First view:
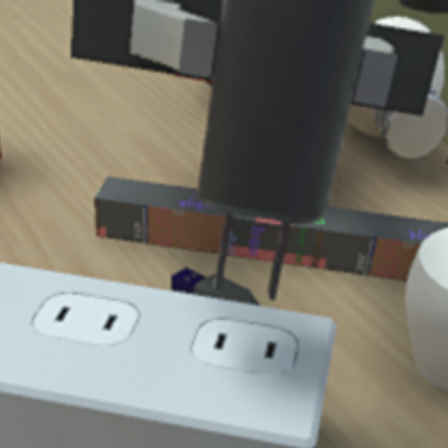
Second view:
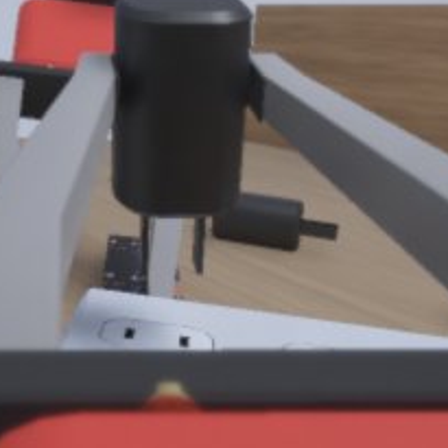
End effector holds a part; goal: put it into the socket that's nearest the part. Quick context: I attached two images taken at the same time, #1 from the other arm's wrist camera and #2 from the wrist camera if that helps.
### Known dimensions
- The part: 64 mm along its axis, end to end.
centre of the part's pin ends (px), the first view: (244, 292)
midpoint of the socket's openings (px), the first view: (245, 345)
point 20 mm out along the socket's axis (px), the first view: (253, 273)
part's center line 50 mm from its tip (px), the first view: (289, 44)
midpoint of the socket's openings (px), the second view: (156, 337)
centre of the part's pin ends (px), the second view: (170, 267)
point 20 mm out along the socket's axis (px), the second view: (165, 252)
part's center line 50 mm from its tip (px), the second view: (179, 62)
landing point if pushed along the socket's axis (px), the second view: (163, 335)
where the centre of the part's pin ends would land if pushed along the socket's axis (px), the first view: (238, 349)
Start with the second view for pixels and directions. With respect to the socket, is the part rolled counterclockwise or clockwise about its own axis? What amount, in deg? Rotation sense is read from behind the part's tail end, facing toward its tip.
counterclockwise, 10.7 degrees
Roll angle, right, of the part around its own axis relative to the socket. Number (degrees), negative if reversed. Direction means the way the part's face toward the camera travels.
10.7
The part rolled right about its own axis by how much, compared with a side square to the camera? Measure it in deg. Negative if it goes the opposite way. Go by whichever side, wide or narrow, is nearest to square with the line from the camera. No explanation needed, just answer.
8.6
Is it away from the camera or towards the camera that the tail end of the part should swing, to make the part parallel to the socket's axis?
away
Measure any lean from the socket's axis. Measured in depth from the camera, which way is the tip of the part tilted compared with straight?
Away from the camera
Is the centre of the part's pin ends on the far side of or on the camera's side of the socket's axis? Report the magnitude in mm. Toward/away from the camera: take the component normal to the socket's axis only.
far side, 2.2 mm
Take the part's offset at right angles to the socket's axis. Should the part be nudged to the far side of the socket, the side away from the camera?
No
